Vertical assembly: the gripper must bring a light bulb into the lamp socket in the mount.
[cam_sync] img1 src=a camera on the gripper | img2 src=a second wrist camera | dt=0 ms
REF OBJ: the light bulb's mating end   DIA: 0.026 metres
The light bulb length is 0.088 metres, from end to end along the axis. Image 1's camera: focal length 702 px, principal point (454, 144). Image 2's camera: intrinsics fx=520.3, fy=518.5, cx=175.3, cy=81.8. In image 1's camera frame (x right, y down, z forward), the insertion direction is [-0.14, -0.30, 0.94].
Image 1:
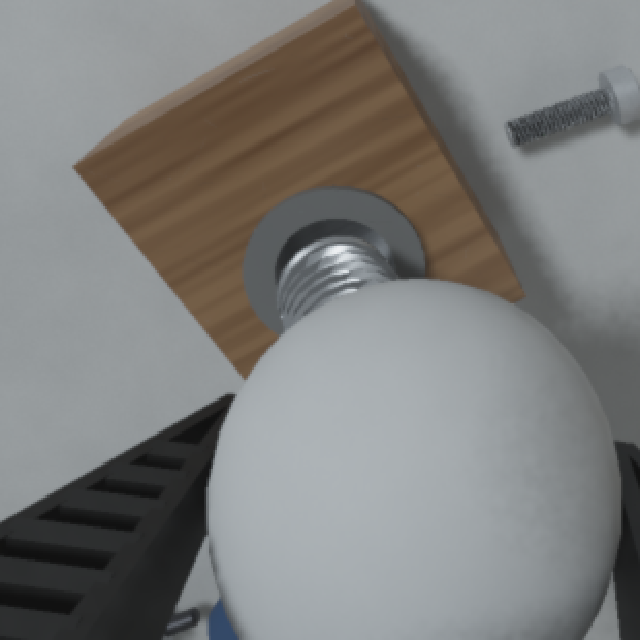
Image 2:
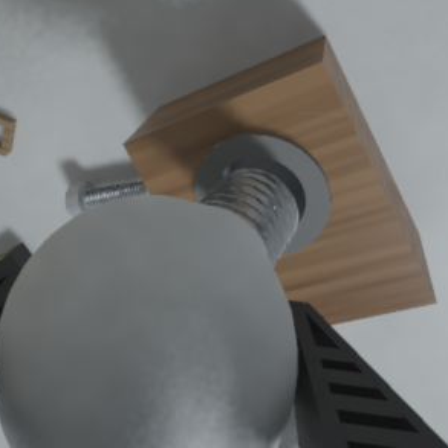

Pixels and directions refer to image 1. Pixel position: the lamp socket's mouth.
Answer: (335, 273)
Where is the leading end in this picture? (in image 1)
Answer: (334, 287)
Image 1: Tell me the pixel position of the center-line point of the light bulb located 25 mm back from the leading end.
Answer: (361, 349)
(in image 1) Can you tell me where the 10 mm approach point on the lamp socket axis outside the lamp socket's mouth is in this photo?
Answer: (334, 295)
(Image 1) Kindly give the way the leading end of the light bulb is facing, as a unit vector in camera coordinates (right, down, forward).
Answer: [-0.35, -0.29, 0.89]
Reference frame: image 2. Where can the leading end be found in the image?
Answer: (257, 206)
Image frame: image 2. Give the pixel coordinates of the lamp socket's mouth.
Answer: (259, 197)
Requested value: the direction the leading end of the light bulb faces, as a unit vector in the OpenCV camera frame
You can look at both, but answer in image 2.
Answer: [0.49, -0.25, 0.83]
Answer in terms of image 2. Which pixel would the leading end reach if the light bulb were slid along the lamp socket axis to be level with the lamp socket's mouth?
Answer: (260, 197)
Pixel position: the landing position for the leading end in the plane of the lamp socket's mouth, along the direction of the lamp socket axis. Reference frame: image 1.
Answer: (335, 274)
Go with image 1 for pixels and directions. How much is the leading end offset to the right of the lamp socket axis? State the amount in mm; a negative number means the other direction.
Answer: 0
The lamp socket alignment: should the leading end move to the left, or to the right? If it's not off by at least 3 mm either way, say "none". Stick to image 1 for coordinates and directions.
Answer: none
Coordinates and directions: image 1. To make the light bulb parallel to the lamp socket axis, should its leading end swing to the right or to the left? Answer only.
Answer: right
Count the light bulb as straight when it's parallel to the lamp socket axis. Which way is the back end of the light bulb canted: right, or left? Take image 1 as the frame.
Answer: It's canted right.
